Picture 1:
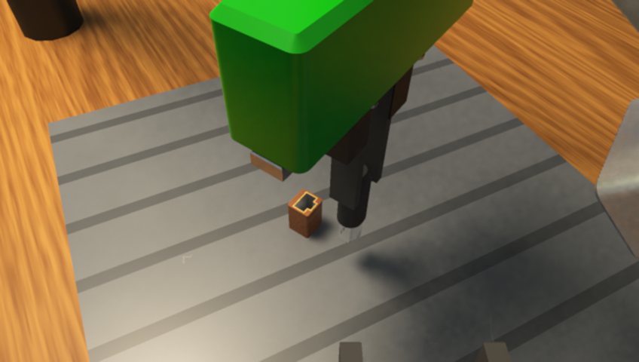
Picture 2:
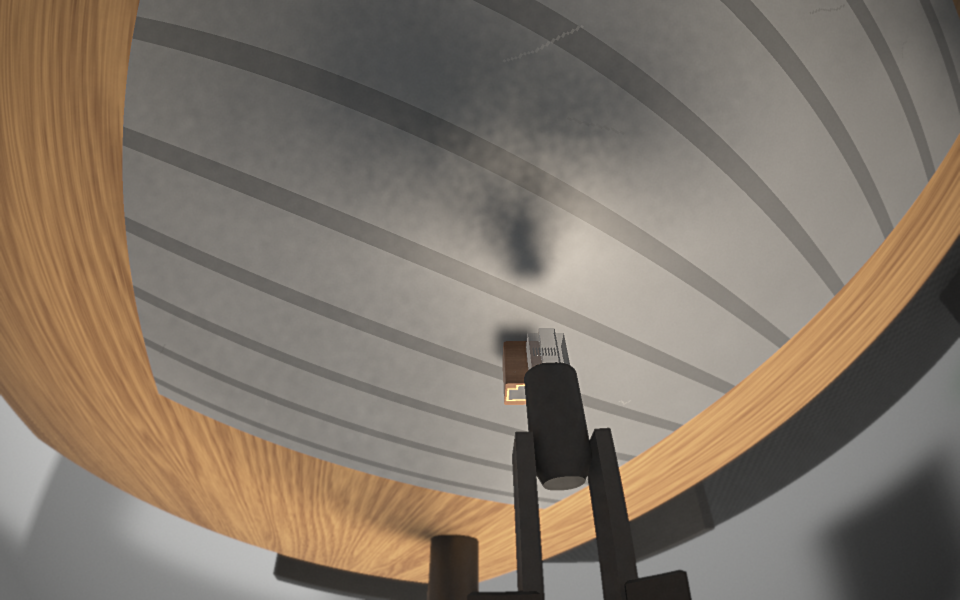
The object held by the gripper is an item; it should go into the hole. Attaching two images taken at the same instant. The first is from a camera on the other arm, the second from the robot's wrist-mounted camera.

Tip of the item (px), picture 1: (349, 233)
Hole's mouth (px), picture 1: (305, 202)
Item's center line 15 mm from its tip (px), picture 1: (351, 216)
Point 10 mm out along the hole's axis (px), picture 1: (305, 190)
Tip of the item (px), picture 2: (544, 339)
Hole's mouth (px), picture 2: (524, 394)
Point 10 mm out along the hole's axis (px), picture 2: (525, 416)
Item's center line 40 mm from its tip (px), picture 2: (560, 450)
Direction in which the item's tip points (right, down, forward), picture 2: [0.00, -0.66, 0.76]
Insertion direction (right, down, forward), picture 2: [0.00, -0.66, 0.76]
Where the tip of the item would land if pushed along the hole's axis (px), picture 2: (544, 336)
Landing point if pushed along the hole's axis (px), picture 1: (349, 234)
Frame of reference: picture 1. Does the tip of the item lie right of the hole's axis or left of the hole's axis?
Right
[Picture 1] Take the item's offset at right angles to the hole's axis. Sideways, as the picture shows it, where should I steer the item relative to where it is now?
Further left
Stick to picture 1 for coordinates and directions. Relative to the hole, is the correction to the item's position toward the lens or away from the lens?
Away from the lens
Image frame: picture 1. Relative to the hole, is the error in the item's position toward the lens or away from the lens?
Toward the lens
